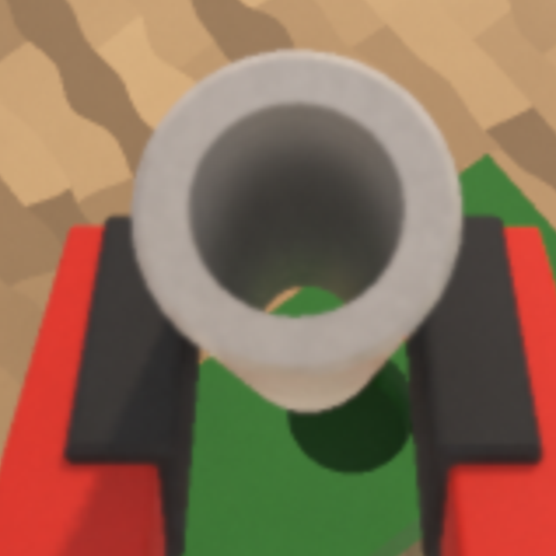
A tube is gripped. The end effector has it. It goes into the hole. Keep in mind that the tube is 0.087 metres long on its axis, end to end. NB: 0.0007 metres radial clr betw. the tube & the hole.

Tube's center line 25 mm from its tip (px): (305, 316)

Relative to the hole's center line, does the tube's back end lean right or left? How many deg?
1 degree left
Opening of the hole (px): (351, 408)
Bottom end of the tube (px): (307, 335)
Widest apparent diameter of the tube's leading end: 149 px
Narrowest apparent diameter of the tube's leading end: 148 px
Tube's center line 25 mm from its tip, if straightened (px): (307, 263)
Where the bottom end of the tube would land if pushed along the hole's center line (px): (306, 417)

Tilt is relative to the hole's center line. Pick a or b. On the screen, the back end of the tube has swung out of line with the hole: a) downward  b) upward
a

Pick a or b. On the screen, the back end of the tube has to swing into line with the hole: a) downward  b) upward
b

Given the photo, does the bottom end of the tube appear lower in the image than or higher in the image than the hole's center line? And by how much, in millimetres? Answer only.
1 mm lower

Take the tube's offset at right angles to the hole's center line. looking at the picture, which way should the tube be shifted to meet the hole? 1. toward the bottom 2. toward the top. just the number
2

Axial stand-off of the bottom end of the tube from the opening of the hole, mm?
Can't tell exactly when looking along the axis: about 37 to 58 mm. A look from the side would settle it.
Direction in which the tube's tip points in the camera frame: [0.02, 0.19, 0.98]
